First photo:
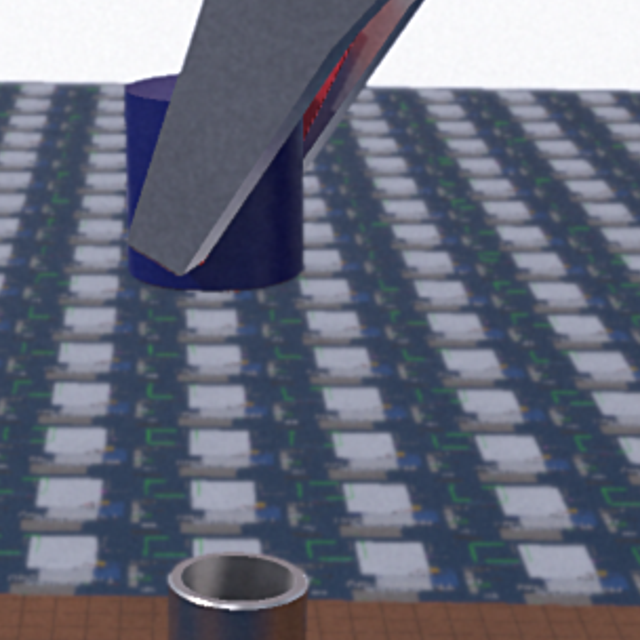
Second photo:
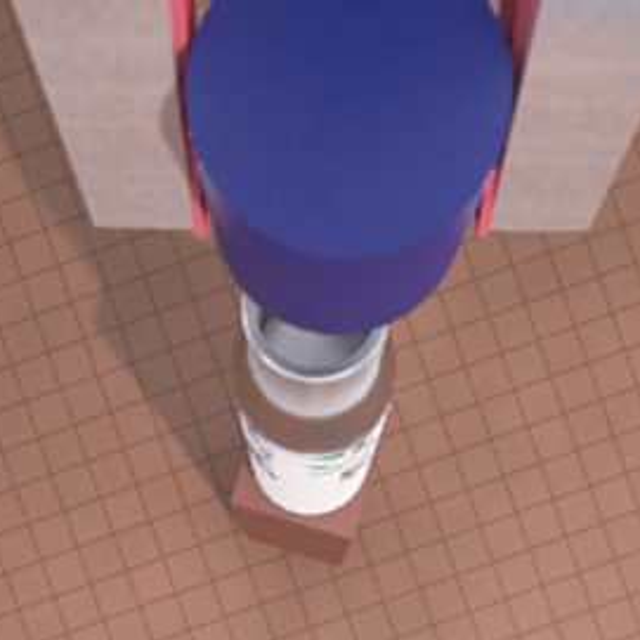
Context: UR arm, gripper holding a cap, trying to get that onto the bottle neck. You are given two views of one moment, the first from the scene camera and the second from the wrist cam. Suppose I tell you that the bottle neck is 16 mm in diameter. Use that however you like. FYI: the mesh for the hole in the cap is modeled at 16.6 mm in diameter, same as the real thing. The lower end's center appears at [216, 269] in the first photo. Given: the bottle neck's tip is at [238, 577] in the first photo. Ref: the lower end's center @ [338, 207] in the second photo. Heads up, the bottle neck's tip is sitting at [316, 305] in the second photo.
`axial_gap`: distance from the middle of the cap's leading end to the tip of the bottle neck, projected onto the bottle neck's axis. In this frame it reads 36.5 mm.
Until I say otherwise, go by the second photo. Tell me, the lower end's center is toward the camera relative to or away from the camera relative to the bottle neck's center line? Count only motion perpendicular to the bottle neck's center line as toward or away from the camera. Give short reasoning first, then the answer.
The second photo: lower end at [338, 207], bottle neck at [316, 305]
The first photo: lower end at [216, 269], bottle neck at [238, 577]
Let g be the gap along the axis, d the offset away from the second photo's camera, and s the offset to the right in the second photo
s ≈ 1.4 mm
In the second photo it looks 7.2 mm out along the axis: 0.28 g + 0.96 d - 0.02 s = 7.2
In the first photo it looks 33.4 mm out along the axis: 0.92 g - 0.14 d - 0.37 s = 33.4
Solving: g = 36.4 mm, d = -3.1 mm
So: toward

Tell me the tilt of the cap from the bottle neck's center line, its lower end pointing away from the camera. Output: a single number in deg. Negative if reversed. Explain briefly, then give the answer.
If it were straight, the cap would be seen about 20° from end-on
It's seen about 18° from end-on
Its back end leans 20 - 18 = 2° toward the camera, so its lower end points away from the camera
So: +2

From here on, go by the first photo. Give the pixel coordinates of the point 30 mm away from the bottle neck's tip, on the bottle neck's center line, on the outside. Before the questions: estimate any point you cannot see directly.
[244, 326]

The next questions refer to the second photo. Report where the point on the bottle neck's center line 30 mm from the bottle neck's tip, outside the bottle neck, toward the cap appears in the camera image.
[321, 199]

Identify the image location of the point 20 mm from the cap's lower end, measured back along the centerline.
[348, 96]

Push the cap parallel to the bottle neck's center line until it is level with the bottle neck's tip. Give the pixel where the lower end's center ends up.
[328, 334]

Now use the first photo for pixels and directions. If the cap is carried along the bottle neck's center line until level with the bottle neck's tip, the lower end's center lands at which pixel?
[209, 577]
